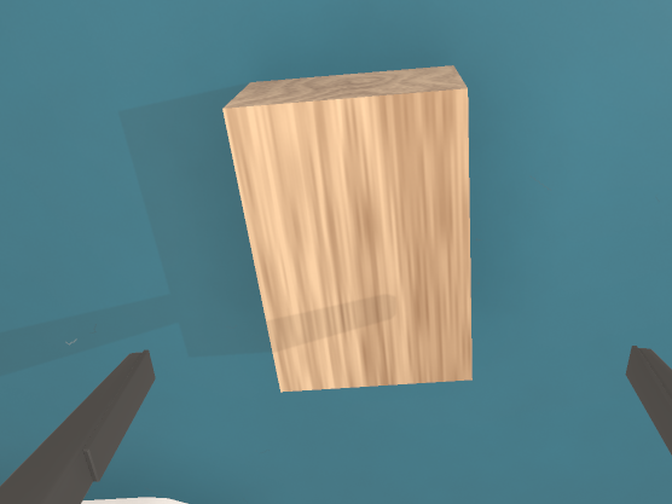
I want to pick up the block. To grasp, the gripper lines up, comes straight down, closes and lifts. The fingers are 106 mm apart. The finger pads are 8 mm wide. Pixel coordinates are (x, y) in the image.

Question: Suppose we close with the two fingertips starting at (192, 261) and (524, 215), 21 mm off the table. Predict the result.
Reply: It's held firmly, and lifts cleanly.
